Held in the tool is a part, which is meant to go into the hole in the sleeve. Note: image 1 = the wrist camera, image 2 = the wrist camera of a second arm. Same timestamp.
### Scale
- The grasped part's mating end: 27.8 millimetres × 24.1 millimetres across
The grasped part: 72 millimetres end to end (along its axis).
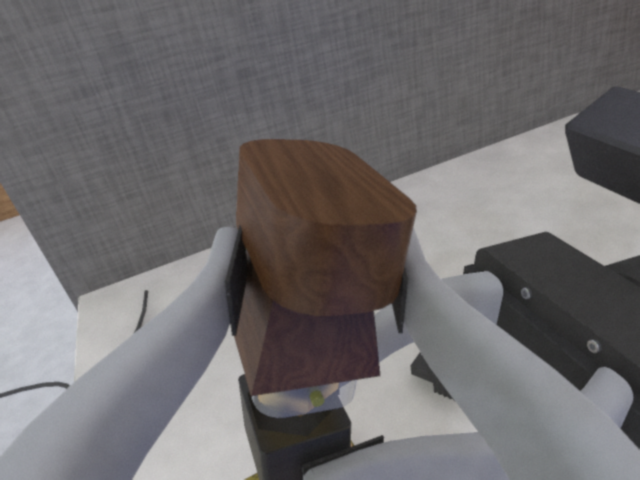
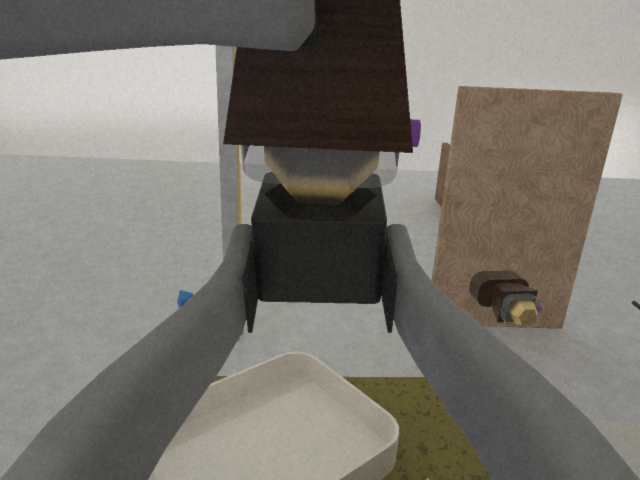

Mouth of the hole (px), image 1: x=291, y=399
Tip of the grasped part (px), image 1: x=291, y=392
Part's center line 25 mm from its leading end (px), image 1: x=299, y=327
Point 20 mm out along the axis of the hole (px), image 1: x=289, y=351
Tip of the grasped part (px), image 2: x=320, y=184
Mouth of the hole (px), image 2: x=320, y=194
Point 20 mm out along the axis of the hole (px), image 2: x=320, y=117
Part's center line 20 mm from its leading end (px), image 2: x=322, y=110
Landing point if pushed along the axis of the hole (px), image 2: x=320, y=194
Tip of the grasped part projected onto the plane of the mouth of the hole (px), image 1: x=291, y=398

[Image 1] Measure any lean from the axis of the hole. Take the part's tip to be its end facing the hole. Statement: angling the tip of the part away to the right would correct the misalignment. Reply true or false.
true

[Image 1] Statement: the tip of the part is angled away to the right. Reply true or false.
false

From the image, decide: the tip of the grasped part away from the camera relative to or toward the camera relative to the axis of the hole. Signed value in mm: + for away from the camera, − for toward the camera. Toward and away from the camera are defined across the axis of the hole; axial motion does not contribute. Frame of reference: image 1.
0

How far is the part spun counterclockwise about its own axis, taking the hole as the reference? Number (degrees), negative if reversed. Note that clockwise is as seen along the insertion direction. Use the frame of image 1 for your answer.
-1

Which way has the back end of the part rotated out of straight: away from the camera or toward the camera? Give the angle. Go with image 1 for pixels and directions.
Away from the camera, 4°

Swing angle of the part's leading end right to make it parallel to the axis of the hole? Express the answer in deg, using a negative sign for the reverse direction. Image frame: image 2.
1
